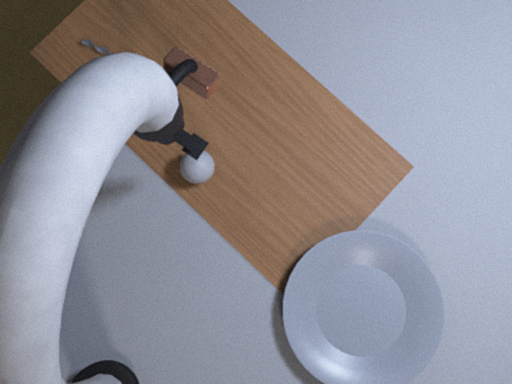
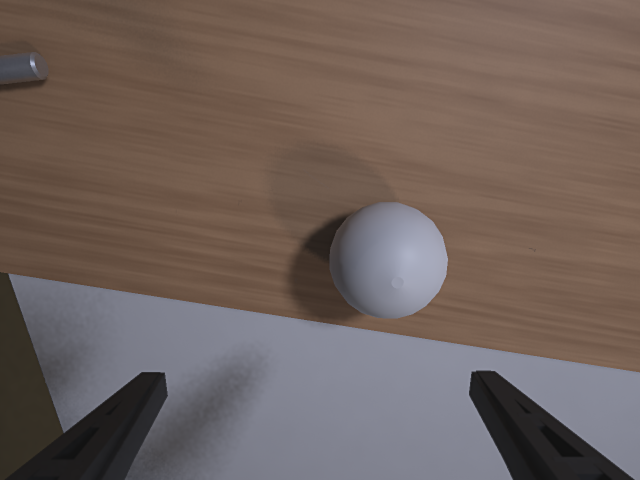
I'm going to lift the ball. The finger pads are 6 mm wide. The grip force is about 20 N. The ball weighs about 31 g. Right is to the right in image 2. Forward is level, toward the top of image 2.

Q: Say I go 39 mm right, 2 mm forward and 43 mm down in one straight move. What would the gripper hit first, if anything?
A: Nothing
